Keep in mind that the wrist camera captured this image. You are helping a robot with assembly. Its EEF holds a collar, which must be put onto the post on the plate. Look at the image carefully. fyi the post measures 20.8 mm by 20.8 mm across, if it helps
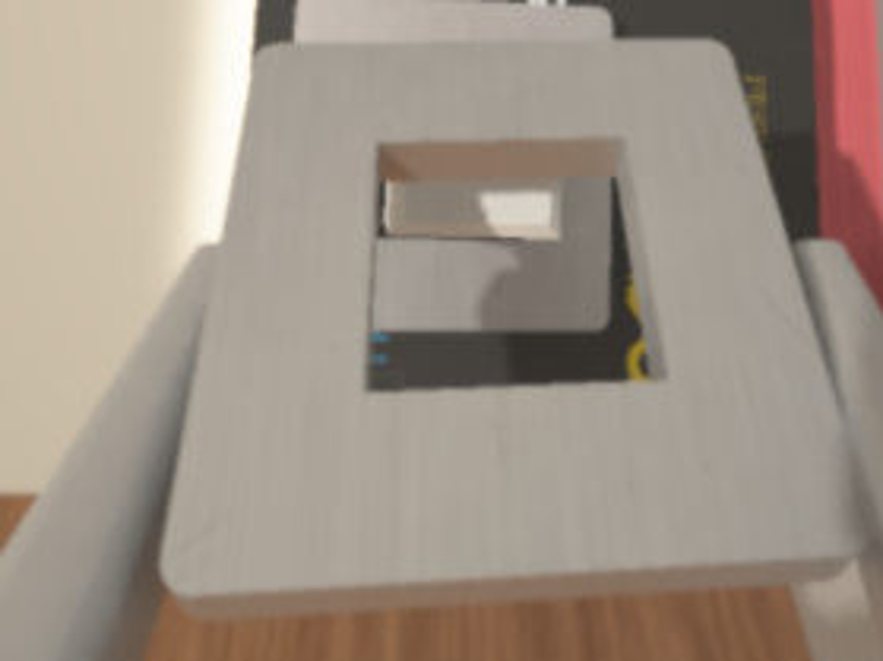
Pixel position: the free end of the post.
(479, 149)

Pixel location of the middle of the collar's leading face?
(506, 288)

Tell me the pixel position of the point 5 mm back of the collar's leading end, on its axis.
(508, 261)

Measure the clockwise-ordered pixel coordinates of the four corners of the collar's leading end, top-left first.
(263, 84), (714, 78), (855, 580), (172, 624)

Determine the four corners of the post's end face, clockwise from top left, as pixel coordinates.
(410, 73), (552, 80), (549, 225), (403, 222)

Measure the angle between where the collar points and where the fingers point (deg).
79

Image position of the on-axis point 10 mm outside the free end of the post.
(489, 145)

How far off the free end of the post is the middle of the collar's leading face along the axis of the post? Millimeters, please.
Unclear from nearly end-on: roughly 13 to 26 mm. A side view would help.

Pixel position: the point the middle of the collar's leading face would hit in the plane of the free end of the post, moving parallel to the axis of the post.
(484, 271)

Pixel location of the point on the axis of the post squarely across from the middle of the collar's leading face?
(499, 142)

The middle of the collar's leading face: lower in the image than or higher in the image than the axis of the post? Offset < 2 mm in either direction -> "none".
lower

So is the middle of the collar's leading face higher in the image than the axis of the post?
no

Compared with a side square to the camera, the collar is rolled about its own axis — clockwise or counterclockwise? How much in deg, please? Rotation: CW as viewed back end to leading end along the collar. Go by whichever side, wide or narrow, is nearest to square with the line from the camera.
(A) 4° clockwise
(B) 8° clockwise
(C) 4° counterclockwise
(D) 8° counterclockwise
D

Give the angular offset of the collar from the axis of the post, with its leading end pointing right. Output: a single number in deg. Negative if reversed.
4

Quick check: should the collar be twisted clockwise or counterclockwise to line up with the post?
clockwise

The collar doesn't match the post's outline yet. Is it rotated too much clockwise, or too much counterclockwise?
It's rotated too much counterclockwise.

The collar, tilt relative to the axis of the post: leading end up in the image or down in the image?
down

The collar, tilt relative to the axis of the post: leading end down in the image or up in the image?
down
